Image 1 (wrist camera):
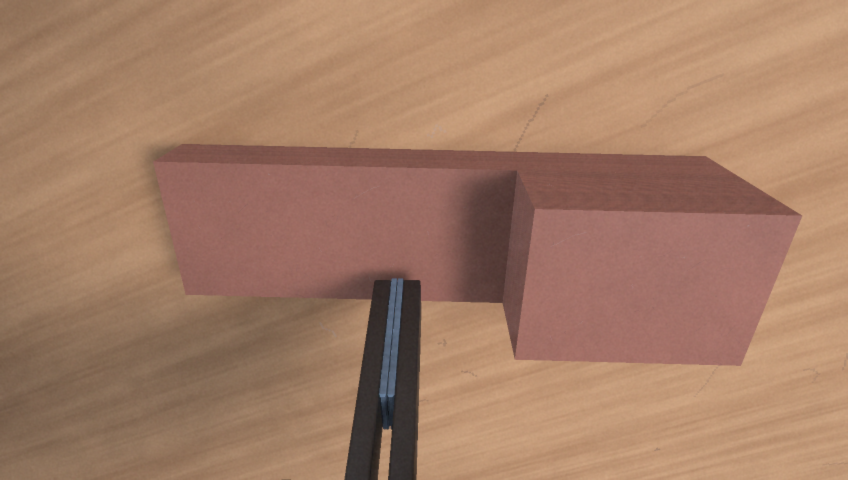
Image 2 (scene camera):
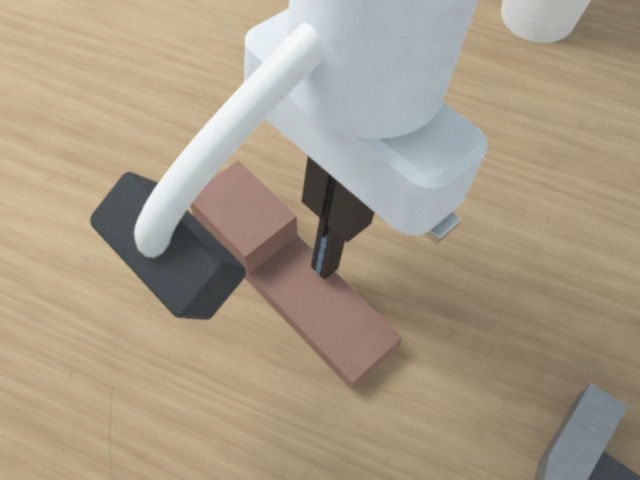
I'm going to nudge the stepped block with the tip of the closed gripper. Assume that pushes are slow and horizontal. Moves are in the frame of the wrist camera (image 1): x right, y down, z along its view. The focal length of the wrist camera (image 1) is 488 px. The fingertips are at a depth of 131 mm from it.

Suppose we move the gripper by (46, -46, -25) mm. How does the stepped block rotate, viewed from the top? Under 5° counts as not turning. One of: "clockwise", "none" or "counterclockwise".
clockwise

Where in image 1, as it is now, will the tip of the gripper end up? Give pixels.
(602, 96)

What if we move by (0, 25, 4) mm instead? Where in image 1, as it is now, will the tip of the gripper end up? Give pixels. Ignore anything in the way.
(399, 383)

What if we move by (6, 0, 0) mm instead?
(422, 294)

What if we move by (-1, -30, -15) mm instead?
(390, 177)
